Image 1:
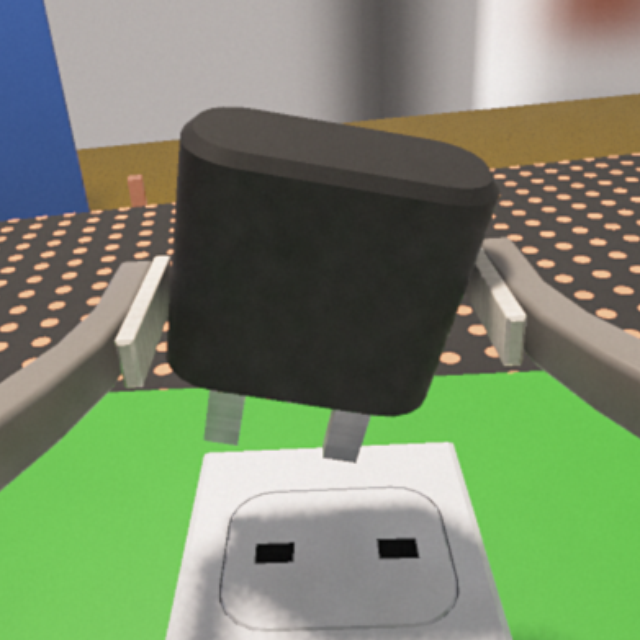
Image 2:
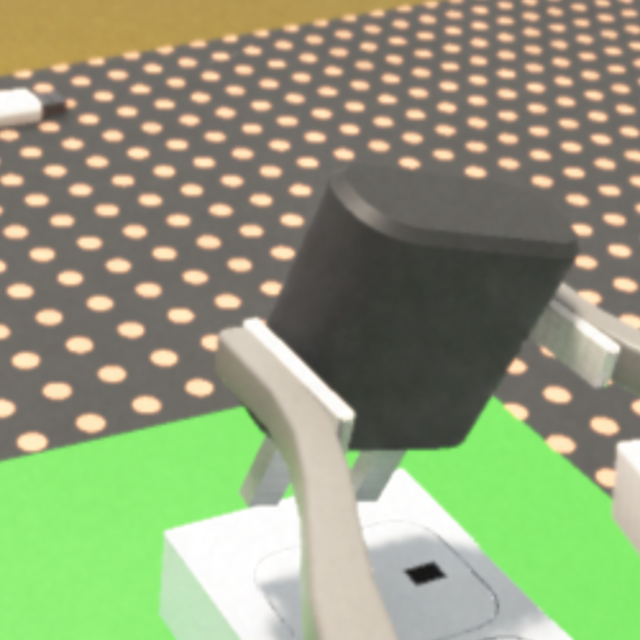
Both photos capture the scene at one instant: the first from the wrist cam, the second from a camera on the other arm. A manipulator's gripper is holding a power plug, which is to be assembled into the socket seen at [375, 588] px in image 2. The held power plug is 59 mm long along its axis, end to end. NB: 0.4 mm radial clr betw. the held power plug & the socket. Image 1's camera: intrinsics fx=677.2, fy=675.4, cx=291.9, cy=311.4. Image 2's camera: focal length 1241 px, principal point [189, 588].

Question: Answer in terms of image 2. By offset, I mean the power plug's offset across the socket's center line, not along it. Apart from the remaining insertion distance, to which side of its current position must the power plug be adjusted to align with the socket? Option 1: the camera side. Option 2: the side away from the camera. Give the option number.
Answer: 1
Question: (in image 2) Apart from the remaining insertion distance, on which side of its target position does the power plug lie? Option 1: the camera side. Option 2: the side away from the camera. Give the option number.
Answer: 2
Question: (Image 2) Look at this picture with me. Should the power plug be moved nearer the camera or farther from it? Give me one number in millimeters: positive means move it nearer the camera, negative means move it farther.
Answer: +4 mm
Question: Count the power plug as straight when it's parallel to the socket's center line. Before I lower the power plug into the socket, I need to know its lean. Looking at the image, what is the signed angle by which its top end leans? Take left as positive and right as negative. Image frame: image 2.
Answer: -15°
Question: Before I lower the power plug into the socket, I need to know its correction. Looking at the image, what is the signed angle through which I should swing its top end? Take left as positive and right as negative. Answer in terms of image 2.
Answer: 15°
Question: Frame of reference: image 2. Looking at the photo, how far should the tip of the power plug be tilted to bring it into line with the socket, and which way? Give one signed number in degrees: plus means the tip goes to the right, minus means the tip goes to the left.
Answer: 15°
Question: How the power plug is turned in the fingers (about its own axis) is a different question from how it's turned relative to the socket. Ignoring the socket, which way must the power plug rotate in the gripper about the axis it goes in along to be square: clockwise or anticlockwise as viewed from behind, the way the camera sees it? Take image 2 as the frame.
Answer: anticlockwise
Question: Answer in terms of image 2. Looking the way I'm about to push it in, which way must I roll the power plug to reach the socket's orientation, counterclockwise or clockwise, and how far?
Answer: Counterclockwise, 2°.
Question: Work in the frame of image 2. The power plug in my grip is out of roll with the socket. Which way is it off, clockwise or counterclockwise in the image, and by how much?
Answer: Clockwise, by 2°.
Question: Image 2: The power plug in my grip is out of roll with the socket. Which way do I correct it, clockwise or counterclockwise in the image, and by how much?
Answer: Counterclockwise, by 2°.
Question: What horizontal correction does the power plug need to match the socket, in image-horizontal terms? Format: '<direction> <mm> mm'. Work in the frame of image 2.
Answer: right 15 mm
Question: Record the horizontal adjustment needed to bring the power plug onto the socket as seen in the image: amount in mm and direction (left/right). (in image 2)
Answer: 15 mm right
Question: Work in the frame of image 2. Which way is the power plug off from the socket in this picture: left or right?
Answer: left
